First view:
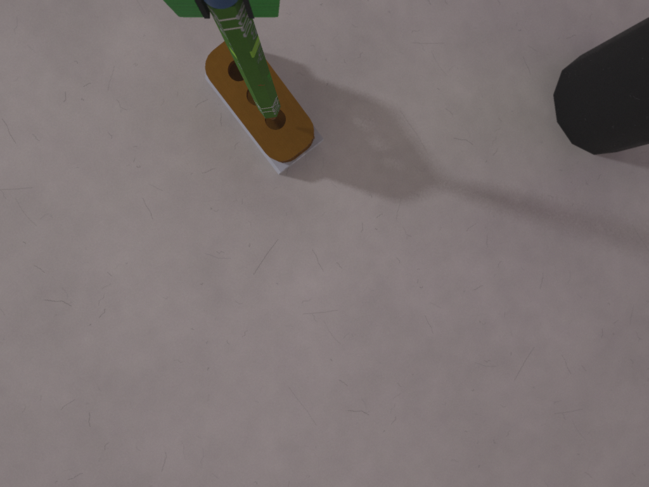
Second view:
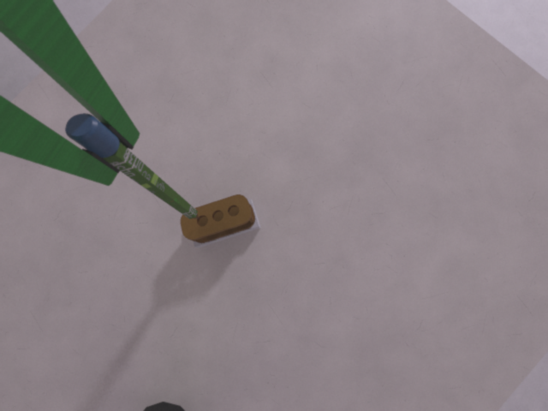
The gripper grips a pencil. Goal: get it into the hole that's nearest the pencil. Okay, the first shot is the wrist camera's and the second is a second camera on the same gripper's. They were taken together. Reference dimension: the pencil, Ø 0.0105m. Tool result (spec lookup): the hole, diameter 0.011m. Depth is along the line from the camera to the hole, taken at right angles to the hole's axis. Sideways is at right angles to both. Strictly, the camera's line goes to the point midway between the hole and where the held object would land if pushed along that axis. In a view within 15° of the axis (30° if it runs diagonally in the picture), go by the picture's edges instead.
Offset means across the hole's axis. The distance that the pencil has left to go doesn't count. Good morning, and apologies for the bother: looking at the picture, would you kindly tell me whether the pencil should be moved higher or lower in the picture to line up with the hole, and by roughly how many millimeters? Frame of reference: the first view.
Higher, by 0.8 mm
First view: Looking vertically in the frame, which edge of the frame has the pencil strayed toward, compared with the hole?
The bottom edge
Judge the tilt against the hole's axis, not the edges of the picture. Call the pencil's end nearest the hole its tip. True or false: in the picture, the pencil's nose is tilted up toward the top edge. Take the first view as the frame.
False
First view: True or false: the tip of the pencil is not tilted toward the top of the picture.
True
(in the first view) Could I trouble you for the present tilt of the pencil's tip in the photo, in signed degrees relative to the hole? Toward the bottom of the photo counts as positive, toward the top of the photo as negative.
+7°
